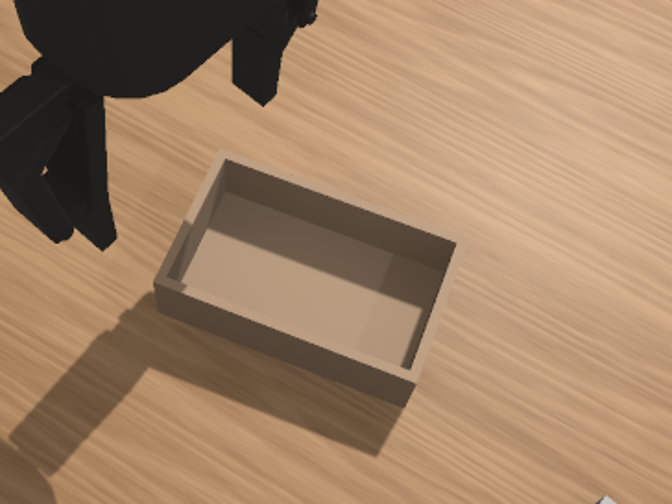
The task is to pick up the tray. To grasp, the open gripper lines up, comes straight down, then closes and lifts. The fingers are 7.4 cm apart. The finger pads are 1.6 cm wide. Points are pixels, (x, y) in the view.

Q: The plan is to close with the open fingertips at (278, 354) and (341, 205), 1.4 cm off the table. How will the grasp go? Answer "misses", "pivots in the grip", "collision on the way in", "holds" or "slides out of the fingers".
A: holds
